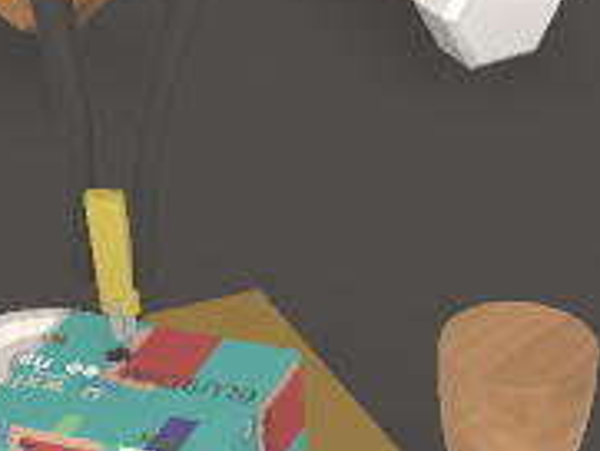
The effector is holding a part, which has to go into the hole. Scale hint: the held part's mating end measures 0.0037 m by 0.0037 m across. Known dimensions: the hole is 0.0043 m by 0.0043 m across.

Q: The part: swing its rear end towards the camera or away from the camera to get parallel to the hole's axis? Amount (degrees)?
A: away, 2°

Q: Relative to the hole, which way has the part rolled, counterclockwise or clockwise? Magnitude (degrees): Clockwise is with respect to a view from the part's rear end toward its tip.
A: Hard to tell from this view: somewhere between 27° clockwise and 39° counterclockwise. A closer look or another angle would help.

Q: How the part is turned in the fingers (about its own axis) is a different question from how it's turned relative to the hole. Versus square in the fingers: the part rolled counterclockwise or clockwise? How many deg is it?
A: Hard to tell from this view: somewhere between 26° clockwise and 40° counterclockwise. A closer look or another angle would help.
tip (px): (125, 335)
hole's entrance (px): (119, 355)
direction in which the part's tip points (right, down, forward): [0.14, 0.84, 0.52]
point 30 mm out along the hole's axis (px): (107, 196)
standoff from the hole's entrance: 2.3 mm
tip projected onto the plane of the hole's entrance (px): (126, 347)
